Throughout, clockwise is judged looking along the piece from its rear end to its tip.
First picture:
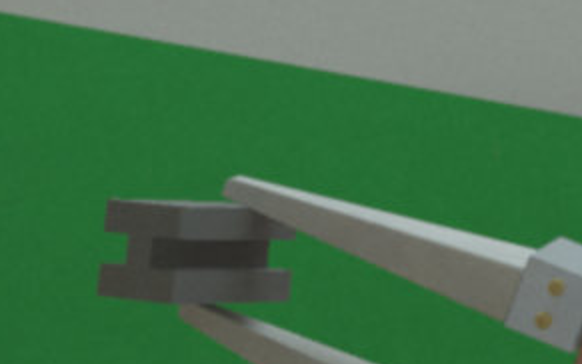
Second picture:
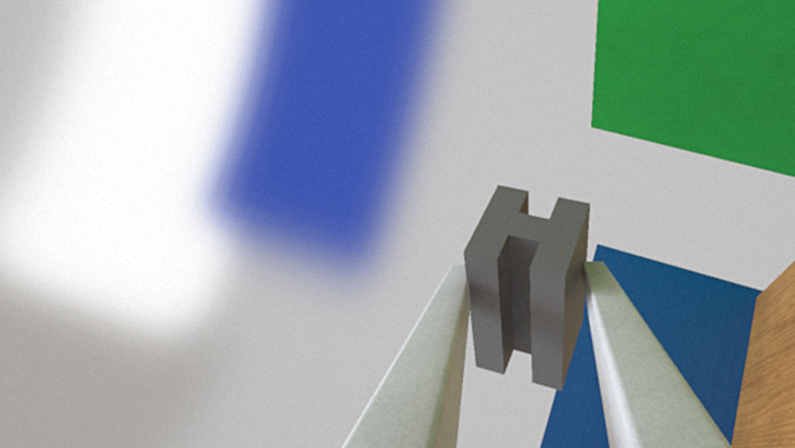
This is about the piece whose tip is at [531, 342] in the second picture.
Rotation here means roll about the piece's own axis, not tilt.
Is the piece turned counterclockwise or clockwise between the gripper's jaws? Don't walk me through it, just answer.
clockwise
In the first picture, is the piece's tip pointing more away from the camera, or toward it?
toward
